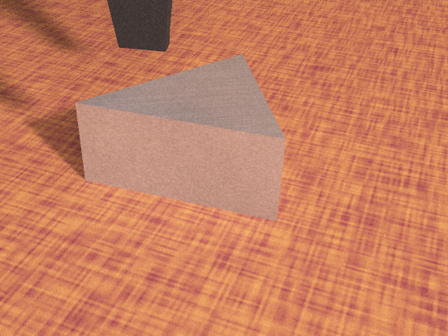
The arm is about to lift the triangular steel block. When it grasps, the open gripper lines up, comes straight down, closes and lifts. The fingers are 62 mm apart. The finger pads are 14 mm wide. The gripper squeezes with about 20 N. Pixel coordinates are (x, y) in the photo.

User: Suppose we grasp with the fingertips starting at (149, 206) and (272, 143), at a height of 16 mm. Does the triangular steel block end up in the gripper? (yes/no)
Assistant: no
